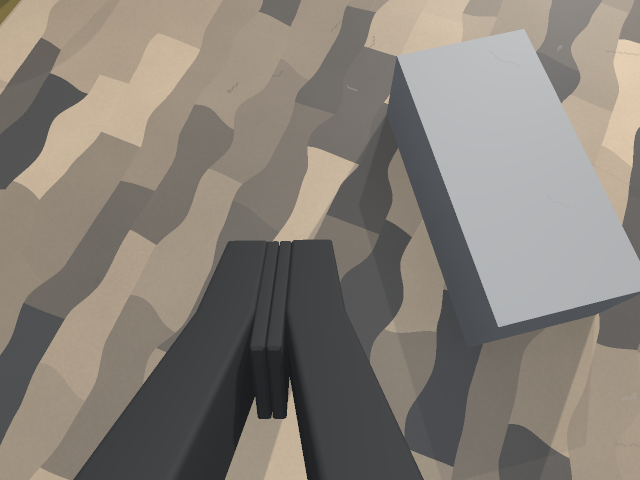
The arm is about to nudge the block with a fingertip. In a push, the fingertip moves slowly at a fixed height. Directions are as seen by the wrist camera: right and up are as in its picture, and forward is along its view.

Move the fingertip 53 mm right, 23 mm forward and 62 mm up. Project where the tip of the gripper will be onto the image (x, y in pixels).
(484, 37)

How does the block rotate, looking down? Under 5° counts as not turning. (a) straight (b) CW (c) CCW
b
